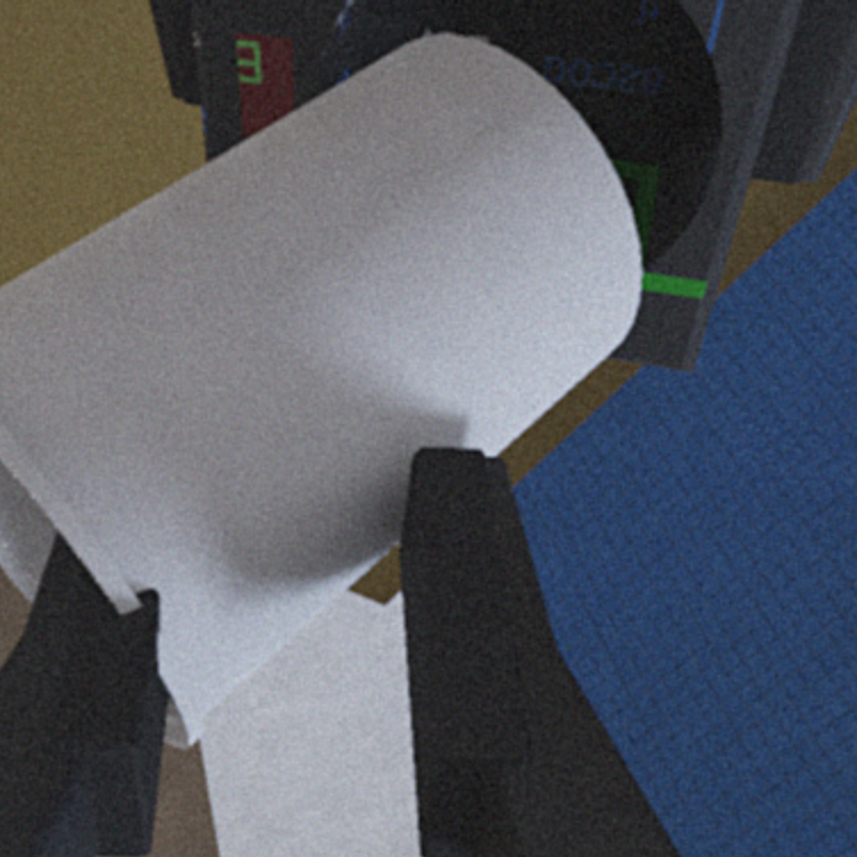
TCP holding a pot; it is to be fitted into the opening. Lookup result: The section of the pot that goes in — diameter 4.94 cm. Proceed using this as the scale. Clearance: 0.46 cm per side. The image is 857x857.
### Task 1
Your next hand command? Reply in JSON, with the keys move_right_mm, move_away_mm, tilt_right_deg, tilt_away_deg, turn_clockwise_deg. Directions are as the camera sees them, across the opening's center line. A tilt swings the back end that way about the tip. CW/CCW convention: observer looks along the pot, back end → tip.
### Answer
{"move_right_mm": -1.6, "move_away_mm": -2.0, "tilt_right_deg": 29, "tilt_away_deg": -16, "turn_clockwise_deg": 0}
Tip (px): [493, 214]
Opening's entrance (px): [507, 139]
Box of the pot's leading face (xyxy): [367, 34, 640, 367]
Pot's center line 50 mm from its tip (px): [214, 421]
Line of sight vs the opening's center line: 29.7 degrees
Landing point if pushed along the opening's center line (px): [513, 155]
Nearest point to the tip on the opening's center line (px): [486, 198]
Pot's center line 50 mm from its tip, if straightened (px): [409, 462]
